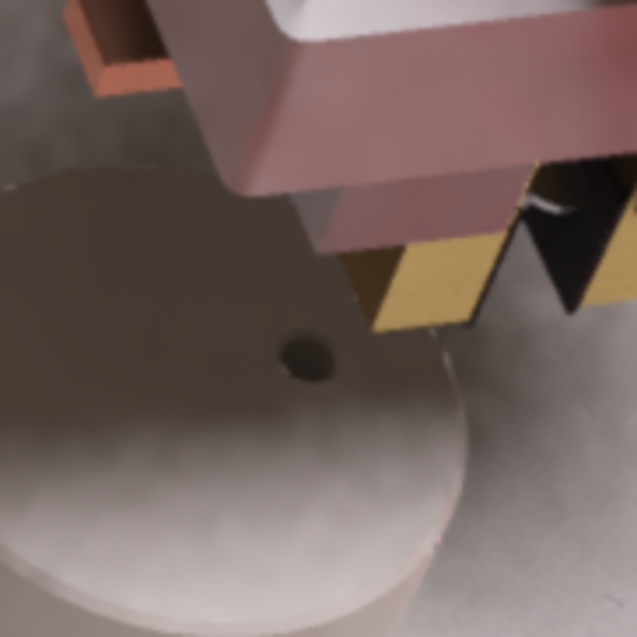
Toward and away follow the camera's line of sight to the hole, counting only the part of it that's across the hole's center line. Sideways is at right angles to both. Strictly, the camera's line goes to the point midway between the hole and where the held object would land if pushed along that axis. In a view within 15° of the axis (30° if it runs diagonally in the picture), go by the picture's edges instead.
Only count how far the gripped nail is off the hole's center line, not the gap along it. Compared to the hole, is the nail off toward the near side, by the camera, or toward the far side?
Toward the near side, 2.6 mm.

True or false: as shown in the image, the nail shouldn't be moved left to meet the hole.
False

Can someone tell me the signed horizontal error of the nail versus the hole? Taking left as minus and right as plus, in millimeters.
+2.2 mm

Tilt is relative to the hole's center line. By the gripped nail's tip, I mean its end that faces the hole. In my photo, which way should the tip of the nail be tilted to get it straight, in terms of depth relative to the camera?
Toward the camera

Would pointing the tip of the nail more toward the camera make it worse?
No

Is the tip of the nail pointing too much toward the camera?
No

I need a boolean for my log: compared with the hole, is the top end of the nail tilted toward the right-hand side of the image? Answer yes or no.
yes

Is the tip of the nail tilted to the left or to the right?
The tip is tilted to the left.
